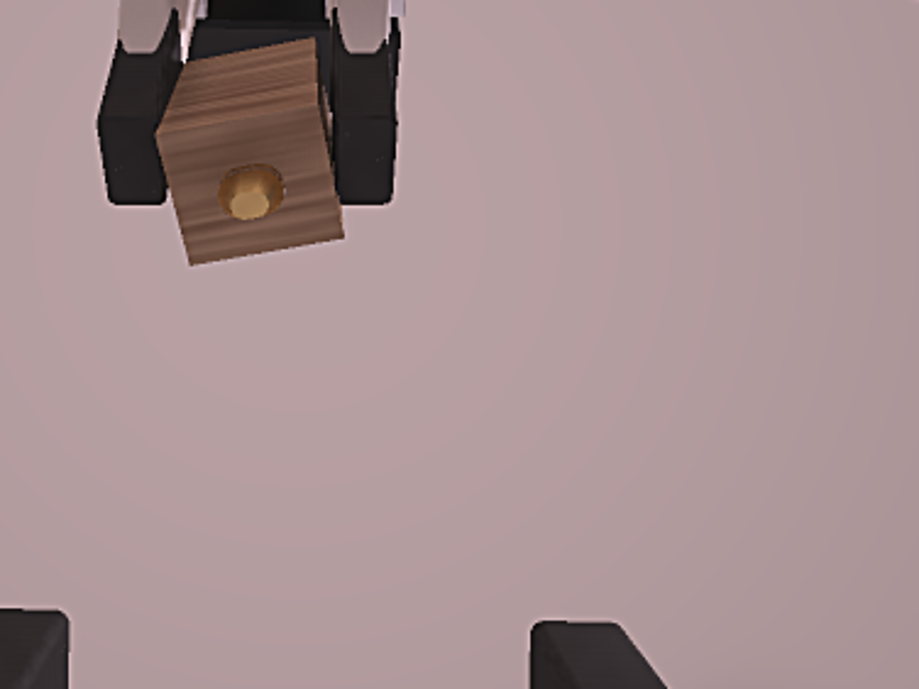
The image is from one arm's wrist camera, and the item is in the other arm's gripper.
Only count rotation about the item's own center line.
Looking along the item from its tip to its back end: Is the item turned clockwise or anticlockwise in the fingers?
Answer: anticlockwise
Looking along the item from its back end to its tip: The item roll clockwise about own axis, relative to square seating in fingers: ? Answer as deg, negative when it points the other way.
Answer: 11
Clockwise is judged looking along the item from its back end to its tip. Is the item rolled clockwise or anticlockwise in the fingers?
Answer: clockwise
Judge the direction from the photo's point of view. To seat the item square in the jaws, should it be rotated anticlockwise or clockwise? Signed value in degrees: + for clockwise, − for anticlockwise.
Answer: 11
